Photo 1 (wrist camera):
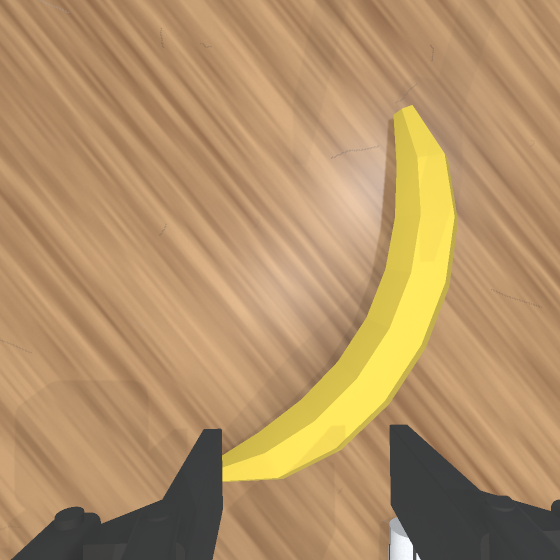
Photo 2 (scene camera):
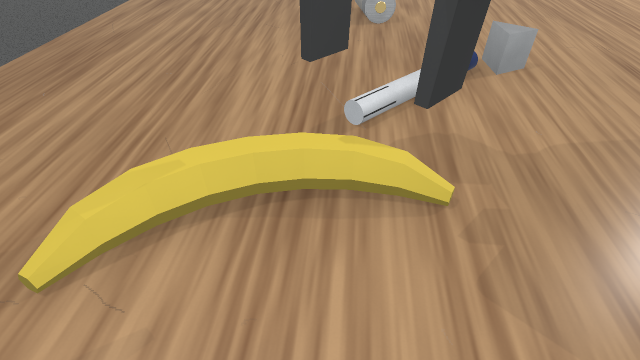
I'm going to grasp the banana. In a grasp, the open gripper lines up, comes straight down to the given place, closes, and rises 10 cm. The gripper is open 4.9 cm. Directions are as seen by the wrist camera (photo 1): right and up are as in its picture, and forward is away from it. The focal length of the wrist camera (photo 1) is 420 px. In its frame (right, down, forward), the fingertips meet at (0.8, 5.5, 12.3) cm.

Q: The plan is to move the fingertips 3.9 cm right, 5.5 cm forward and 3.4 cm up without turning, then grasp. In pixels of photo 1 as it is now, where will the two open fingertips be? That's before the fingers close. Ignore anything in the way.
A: (333, 330) and (448, 328)

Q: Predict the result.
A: It's held firmly, and lifts cleanly.

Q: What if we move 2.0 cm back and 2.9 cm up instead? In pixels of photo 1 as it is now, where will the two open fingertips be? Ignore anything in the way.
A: (211, 385) and (410, 381)

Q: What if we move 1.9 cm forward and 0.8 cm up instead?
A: (229, 420) and (375, 417)

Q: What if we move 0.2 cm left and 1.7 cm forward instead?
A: (222, 446) and (370, 443)
